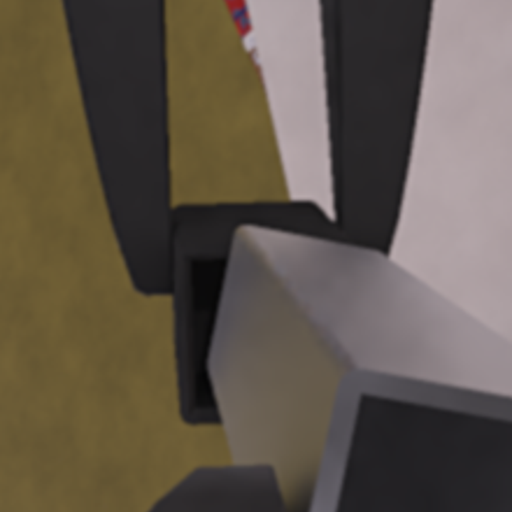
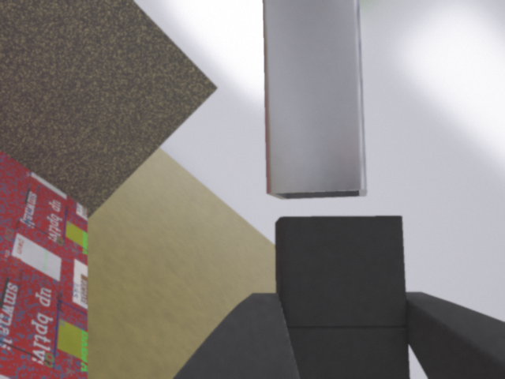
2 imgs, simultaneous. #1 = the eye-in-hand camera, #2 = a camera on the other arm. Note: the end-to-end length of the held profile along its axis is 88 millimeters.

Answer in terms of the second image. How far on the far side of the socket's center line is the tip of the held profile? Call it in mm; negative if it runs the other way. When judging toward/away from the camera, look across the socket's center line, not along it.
-4.1
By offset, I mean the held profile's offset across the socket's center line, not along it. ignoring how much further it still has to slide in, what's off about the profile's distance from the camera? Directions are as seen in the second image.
it's too close
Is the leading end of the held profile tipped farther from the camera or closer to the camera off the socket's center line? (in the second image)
Farther
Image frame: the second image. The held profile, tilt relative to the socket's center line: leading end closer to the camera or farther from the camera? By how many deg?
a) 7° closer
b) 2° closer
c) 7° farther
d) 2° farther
d
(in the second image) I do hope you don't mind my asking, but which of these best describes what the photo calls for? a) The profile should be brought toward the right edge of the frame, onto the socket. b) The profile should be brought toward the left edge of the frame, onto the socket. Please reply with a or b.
a
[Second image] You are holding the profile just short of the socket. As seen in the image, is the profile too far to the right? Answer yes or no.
No
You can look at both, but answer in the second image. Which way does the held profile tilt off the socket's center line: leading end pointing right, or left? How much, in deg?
0°
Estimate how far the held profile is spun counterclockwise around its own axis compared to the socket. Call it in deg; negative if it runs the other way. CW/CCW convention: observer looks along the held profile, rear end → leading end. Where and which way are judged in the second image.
-13
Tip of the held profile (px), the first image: [296, 313]
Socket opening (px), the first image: [269, 333]
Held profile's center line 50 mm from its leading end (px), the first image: [361, 404]
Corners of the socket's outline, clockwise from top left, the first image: [190, 260], [343, 255], [345, 404], [195, 410]
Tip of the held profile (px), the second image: [319, 195]
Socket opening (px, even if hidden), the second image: [331, 219]
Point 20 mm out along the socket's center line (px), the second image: [329, 132]
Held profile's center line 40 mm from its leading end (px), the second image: [313, 17]
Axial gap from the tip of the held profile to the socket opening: 5.2 mm
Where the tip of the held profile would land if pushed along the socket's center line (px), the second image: [320, 218]
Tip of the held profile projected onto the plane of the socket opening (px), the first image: [292, 305]
